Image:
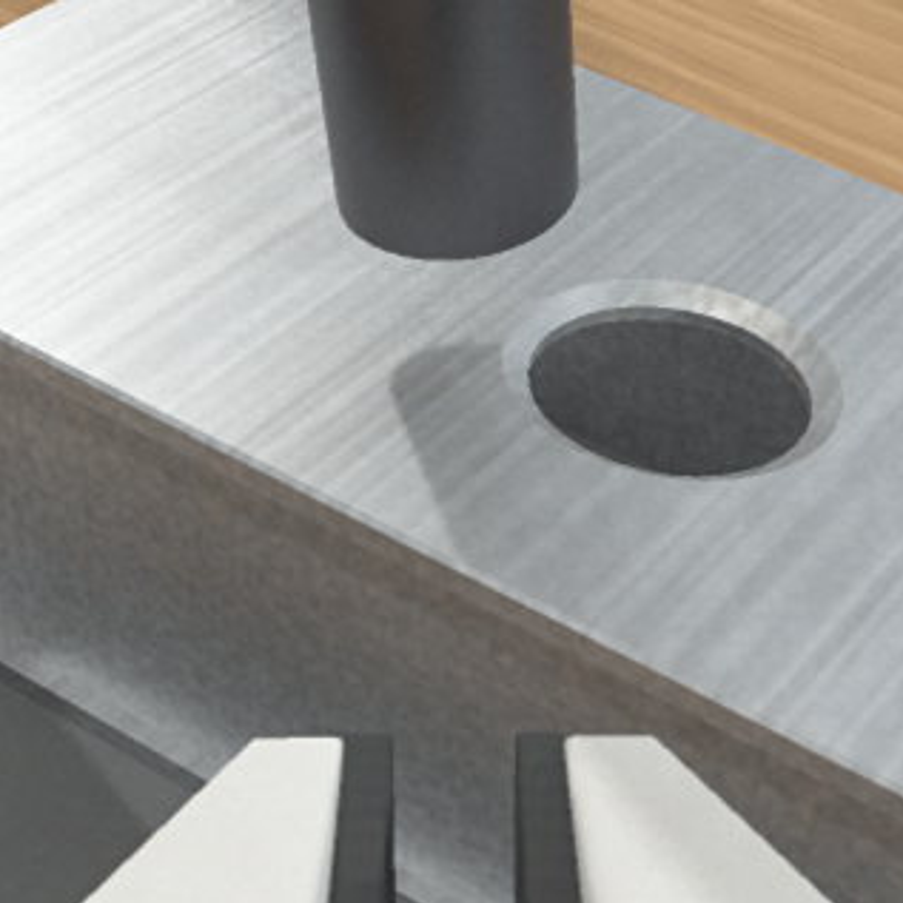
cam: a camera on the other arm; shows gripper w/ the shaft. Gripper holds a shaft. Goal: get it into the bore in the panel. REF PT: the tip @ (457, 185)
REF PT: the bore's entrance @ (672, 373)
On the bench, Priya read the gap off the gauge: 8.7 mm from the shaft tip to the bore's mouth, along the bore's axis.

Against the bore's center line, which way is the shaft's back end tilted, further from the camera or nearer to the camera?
Nearer
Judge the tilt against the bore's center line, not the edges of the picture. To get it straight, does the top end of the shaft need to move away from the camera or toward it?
Away
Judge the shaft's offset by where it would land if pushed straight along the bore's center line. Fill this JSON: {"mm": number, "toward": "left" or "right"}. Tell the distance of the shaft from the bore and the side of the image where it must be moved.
{"mm": 16.6, "toward": "right"}
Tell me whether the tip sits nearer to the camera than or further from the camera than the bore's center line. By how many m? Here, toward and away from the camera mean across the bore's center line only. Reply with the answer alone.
Further, 0.0060 m
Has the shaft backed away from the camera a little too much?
Yes
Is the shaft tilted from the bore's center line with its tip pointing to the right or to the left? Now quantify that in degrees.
Right, 9°
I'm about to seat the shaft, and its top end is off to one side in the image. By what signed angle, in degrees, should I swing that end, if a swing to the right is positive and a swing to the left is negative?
9°
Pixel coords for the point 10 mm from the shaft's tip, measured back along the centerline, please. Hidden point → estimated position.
(444, 55)
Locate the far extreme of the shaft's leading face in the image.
(469, 115)
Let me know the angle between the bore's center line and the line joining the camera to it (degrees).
56°
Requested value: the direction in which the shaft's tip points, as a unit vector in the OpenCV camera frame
[0.08, 0.64, 0.77]
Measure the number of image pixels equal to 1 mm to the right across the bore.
14.4
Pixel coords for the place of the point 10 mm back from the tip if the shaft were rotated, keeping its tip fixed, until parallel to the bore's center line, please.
(470, 49)
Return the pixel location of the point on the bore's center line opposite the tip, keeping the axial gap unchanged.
(693, 265)
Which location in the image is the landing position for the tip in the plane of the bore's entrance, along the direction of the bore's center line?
(446, 294)
